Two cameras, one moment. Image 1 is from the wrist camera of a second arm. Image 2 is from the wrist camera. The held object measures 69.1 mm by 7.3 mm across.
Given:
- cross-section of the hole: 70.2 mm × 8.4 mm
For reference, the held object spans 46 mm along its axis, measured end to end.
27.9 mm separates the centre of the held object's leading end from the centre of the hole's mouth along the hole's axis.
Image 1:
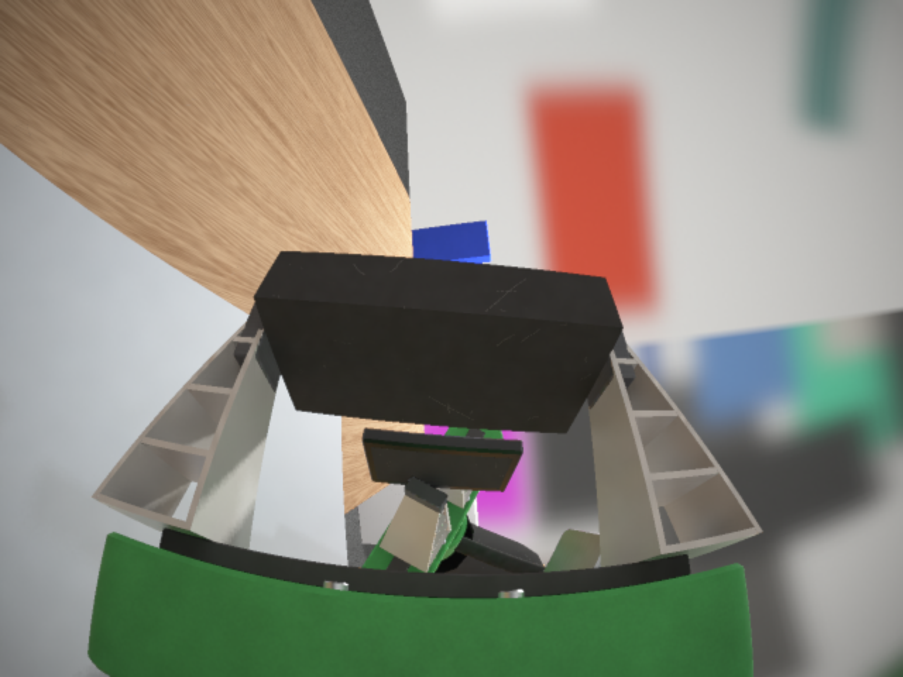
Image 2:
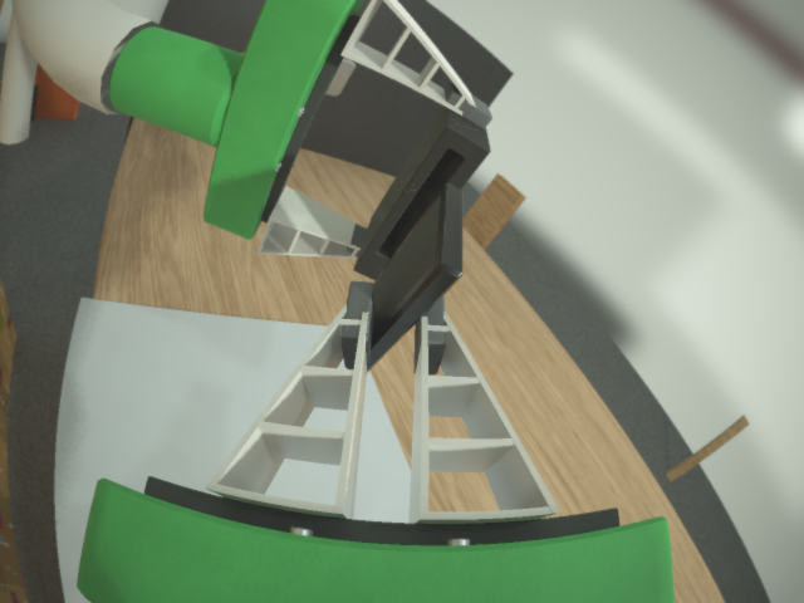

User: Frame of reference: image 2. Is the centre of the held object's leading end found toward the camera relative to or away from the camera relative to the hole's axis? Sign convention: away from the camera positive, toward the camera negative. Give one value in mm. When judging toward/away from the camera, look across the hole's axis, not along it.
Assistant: 0.0
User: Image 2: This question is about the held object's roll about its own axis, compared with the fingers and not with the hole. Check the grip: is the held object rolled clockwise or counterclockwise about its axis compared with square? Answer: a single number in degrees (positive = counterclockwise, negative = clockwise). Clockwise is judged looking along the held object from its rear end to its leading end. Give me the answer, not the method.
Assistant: -25
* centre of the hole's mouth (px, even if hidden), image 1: [447, 404]
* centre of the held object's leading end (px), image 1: [443, 440]
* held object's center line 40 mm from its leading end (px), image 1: [439, 478]
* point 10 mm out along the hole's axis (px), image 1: [445, 418]
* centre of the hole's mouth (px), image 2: [416, 210]
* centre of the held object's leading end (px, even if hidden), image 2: [409, 246]
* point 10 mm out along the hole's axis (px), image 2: [413, 221]
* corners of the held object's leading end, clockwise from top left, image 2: [447, 183], [459, 190], [379, 294], [370, 289]
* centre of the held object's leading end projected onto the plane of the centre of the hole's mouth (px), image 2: [416, 210]
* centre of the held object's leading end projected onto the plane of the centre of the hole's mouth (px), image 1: [447, 404]
